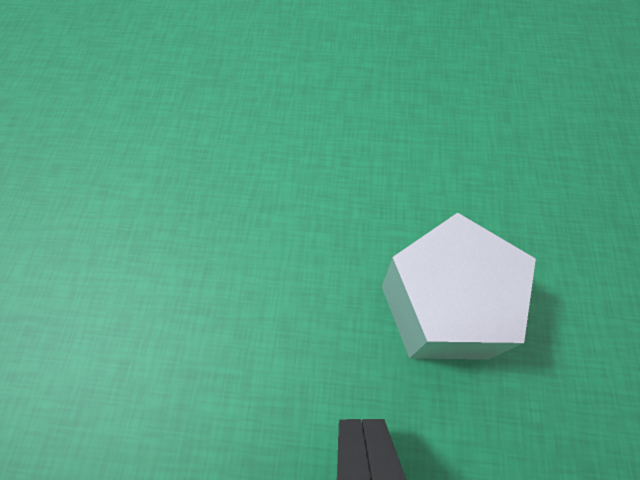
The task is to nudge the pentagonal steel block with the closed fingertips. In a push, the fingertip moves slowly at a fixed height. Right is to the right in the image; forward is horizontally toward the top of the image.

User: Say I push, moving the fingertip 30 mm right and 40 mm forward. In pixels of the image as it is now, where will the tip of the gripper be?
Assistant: [450, 300]

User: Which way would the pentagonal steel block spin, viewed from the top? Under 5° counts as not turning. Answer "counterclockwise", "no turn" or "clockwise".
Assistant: no turn
